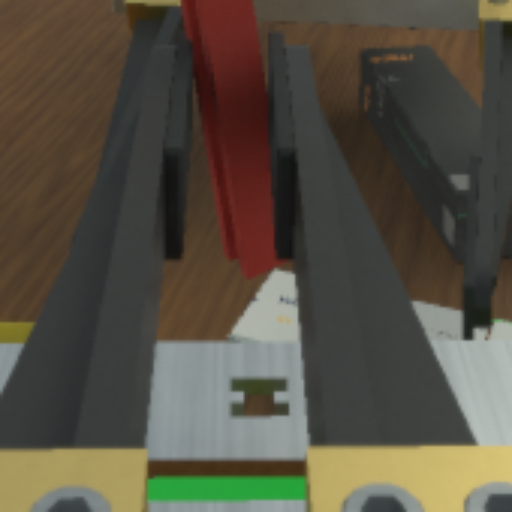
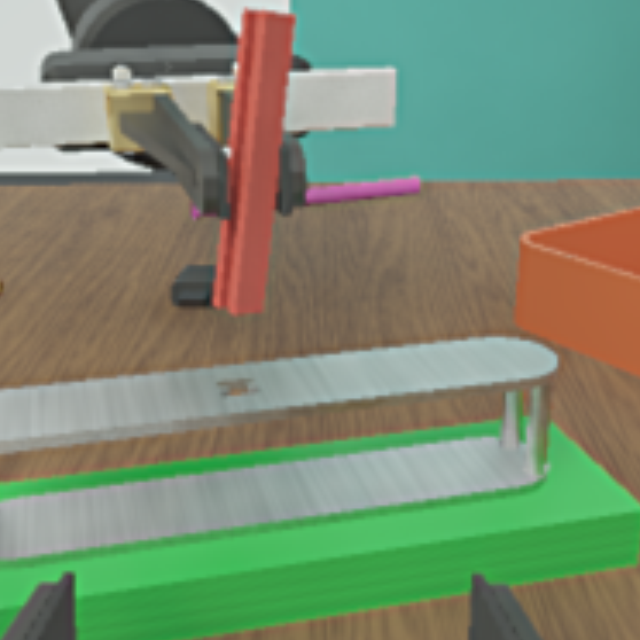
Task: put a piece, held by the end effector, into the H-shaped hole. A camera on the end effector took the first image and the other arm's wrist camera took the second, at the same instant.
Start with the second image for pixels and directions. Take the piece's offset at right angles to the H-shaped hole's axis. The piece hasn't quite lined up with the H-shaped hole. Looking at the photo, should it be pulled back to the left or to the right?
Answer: It should be pulled back to the left.

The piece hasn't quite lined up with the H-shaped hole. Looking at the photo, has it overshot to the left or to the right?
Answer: It has overshot to the right.

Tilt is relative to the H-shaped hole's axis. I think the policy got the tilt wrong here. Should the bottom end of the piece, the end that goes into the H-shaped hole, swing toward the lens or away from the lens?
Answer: away

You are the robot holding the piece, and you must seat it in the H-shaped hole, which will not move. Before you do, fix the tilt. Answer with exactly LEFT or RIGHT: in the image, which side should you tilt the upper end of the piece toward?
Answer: LEFT

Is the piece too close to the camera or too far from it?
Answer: Too close

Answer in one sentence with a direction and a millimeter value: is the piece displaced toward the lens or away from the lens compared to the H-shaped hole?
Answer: It is displaced 3.4 mm toward the lens.

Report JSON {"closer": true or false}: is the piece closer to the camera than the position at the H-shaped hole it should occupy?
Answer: {"closer": true}
